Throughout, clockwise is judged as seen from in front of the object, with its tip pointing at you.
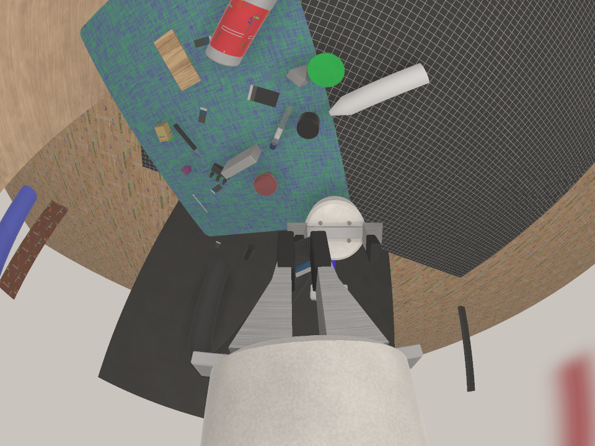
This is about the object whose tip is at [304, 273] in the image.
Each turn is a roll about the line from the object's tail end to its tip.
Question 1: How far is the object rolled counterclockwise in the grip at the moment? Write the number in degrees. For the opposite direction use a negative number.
-28
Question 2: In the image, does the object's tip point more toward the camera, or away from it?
away
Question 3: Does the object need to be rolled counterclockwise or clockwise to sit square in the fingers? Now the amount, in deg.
28° counterclockwise
